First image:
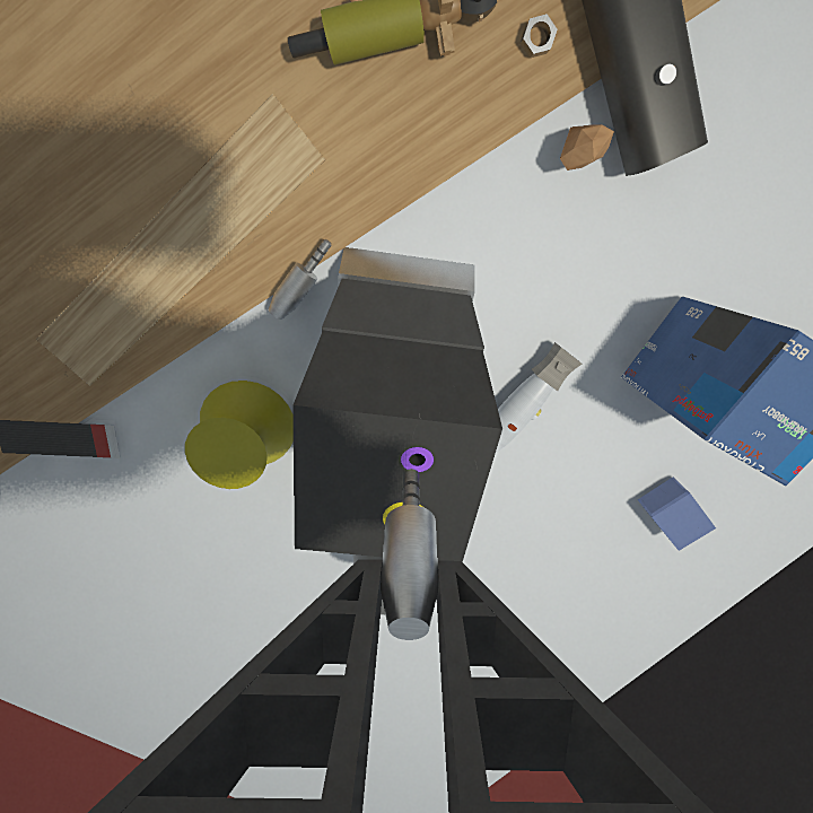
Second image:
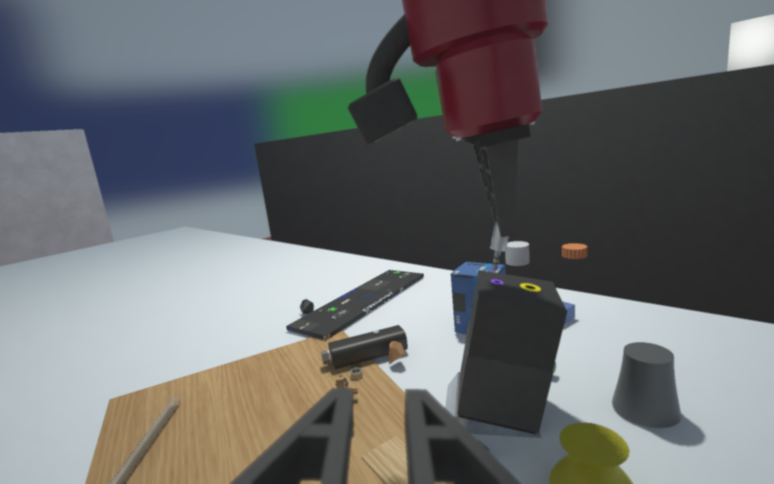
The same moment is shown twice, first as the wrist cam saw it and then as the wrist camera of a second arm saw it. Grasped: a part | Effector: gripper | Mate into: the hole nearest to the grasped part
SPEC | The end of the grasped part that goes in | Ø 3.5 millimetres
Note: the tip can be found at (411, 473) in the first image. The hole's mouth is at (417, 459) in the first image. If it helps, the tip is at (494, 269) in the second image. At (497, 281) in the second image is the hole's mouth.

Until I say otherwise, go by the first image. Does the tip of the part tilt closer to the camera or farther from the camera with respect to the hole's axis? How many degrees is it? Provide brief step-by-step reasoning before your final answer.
Tip at (411, 473)
30 mm back along its center line: (409, 597)
If it were straight, that would be at (409, 597)
The difference has a component of 0.0 px farther from the camera
At about 3.59 px/mm, that's 0.0 / 3.59 = 0.0 mm
Its back end leans asin(0.0 / 30) = 0° that way
Answer: 0°
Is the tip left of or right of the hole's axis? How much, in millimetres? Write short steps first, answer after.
Tip at (411, 473), hole at (417, 459)
Gap along the axis ≈ 8.3 mm
Pushed straight in, it lands at (411, 448)
Its miss has a component of 5.6 px left
Scale that way ≈ 4.21 px/mm
Offset = 5.6 / 4.21 = 1.3 mm
Answer: 1.3 mm left
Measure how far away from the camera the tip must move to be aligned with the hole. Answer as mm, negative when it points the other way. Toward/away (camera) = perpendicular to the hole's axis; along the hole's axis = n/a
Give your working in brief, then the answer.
The first image: tip at (411, 473), hole at (417, 459)
The second image: tip at (494, 269), hole at (497, 281)
Let g be the gap along the axis, d the offset away from the first image's camera, and s the offset to the right in the first image
s ≈ -1.3 mm
In the first image it looks 2.9 mm out along the axis: 0.66 g + 0.75 d + 0.01 s = 2.9
In the second image it looks 7.2 mm out along the axis: 0.94 g + 0.08 d + 0.32 s = 7.2
Solving: g = 8.4 mm, d = -3.5 mm
Answer: 3.5
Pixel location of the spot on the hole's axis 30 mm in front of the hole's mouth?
(417, 567)
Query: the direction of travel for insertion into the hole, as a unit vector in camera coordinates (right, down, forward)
[0.01, -0.55, 0.84]
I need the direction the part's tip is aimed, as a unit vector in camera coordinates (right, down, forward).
[0.01, -0.55, 0.84]
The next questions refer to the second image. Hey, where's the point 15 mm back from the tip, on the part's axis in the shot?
(498, 247)
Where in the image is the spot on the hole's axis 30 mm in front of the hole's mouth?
(505, 237)
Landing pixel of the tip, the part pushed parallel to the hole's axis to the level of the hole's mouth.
(492, 281)
